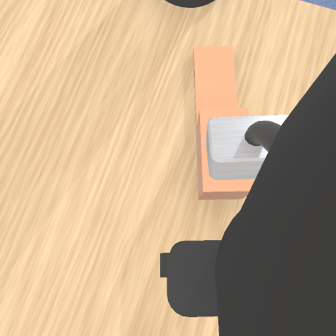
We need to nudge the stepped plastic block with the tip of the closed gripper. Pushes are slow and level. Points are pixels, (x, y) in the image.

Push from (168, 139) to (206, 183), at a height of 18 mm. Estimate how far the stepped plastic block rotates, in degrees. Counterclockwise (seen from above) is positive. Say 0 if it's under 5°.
12
